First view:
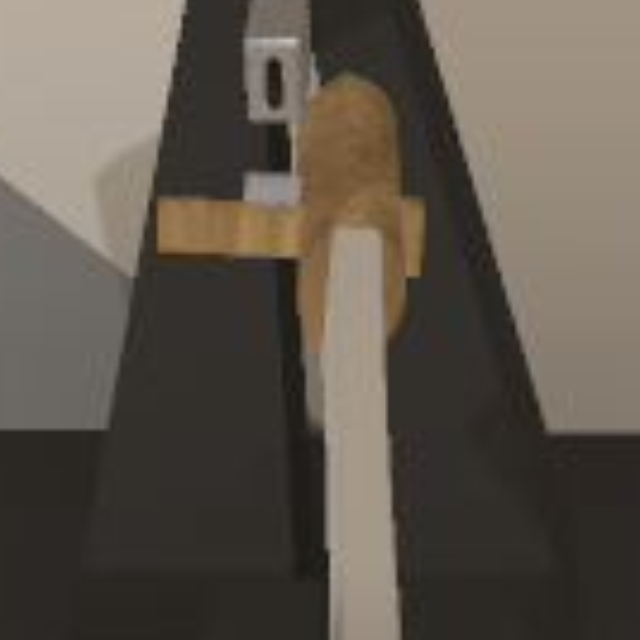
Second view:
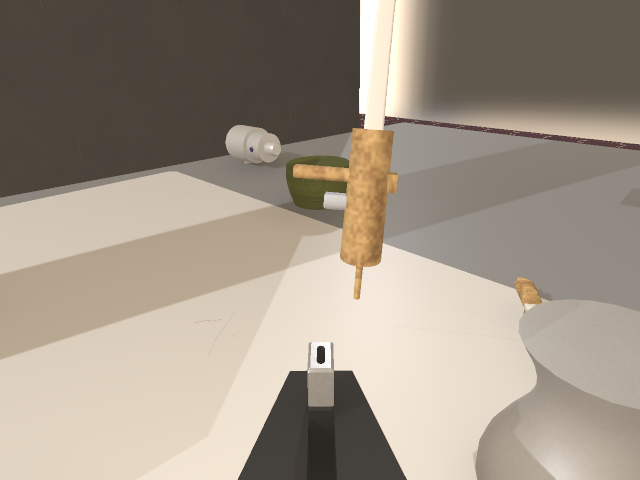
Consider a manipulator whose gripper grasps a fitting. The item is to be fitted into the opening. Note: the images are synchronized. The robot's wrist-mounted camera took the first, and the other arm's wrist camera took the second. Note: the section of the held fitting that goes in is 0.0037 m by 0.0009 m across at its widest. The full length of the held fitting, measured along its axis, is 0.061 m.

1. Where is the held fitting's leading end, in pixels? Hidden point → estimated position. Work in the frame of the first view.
[345, 99]
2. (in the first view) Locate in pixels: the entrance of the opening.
[274, 83]
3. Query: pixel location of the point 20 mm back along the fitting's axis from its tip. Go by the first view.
[350, 264]
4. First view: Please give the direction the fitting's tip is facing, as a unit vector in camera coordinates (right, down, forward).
[-0.03, -0.36, 0.93]
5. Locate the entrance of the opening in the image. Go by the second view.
[320, 354]
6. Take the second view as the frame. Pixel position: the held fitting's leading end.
[356, 294]
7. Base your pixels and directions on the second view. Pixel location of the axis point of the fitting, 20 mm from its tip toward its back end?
[370, 152]
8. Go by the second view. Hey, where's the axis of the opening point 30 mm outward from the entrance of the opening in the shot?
[318, 142]
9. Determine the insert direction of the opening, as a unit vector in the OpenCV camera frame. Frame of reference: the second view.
[0.01, 0.91, 0.41]
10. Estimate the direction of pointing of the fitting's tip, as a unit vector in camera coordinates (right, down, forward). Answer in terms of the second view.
[-0.07, 0.96, 0.27]
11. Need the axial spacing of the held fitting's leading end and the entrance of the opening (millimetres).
7.6
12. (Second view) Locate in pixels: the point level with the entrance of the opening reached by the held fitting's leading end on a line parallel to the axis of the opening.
[355, 337]
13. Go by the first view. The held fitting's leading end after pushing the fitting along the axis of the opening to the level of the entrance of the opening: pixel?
[352, 33]
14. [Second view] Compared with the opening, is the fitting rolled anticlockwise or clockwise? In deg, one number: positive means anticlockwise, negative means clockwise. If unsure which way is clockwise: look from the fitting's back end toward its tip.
-6
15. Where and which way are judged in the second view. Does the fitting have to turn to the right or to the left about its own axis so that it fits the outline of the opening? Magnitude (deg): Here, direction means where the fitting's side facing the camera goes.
6 degrees right
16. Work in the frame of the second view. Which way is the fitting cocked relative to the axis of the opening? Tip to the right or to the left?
left
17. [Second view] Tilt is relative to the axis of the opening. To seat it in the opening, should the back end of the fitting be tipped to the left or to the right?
left
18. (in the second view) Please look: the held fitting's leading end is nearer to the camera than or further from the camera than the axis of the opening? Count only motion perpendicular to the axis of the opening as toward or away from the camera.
further
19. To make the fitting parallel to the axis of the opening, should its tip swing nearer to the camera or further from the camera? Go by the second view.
further
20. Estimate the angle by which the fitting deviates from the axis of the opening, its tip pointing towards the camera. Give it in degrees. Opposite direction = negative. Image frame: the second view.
9
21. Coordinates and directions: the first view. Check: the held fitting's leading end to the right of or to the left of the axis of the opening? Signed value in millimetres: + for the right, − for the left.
4.5
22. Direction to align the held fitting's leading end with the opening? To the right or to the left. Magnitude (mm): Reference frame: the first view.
4.5 mm left
